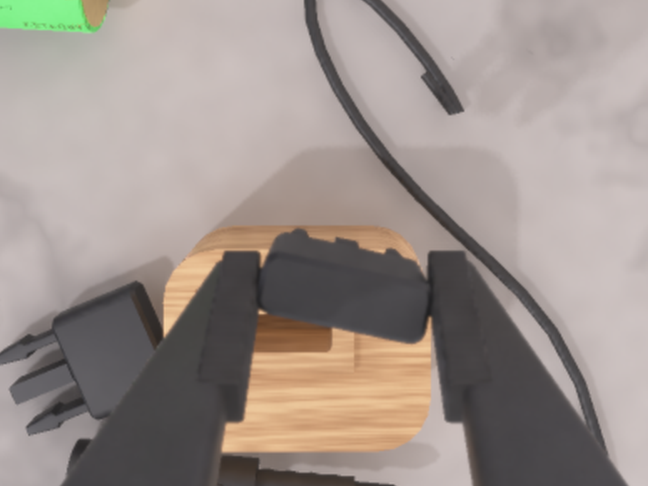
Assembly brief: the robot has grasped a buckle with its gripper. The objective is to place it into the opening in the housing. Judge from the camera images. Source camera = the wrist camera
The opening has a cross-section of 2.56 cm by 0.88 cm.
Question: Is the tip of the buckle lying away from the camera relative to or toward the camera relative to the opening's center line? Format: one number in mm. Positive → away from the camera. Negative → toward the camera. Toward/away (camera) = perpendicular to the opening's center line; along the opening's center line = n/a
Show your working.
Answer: Leading end at (342, 255), opening at (274, 333)
Gap along the axis ≈ 10.9 mm
Pushed straight in, it lands at (343, 244)
Its miss has a component of 98.3 px toward the camera
Scale that way ≈ 4.47 px/mm
Offset = 98.3 / 4.47 = 22.0 mm
So: -22.0
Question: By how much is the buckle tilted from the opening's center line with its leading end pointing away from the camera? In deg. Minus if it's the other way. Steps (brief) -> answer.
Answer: If it were straight, the buckle would be seen about 13° from end-on
It's seen about 10° from end-on
Its rear end leans 13 - 10 = 3° toward the camera, so its leading end points away from the camera
So: 3
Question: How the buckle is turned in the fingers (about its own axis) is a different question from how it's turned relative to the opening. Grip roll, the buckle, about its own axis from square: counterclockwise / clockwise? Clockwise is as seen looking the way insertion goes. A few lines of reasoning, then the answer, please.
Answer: Across its leading end, its midline runs from (291, 244) to (394, 266)
Square in the fingers, that would run from (290, 255) to (395, 255)
So it's rolled about 12° clockwise
So: clockwise
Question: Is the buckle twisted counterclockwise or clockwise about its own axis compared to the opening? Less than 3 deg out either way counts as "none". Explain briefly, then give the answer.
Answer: Across its leading end, its midline runs from (291, 244) to (394, 266)
Matched to the opening, that would run from (290, 255) to (395, 255)
So it's rolled about 12° clockwise
So: clockwise
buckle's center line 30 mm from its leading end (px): (344, 287)
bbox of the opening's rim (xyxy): [216, 313, 332, 352]
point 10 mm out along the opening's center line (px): (270, 348)
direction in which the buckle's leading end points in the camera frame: [-0.01, -0.01, 1.00]
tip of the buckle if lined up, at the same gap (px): (270, 349)
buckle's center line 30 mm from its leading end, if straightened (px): (342, 295)
